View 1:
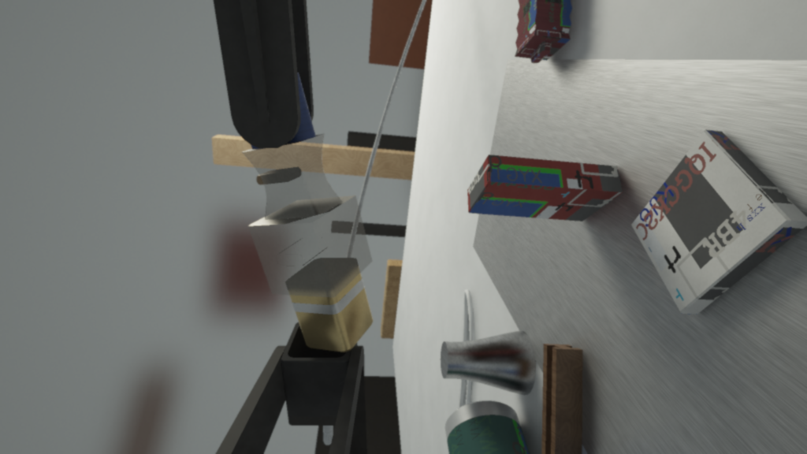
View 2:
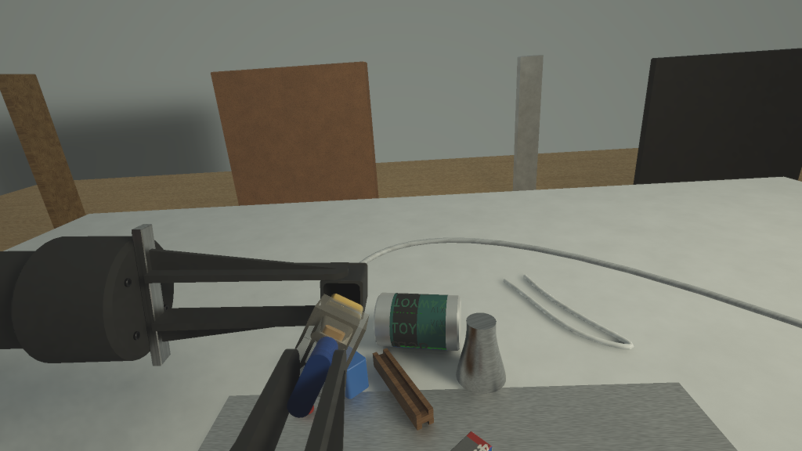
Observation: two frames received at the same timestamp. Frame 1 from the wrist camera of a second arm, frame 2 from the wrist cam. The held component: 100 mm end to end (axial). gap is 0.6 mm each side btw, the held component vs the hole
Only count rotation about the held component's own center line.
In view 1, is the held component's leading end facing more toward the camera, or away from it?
Away
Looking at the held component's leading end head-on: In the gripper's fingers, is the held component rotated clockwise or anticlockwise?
Anticlockwise
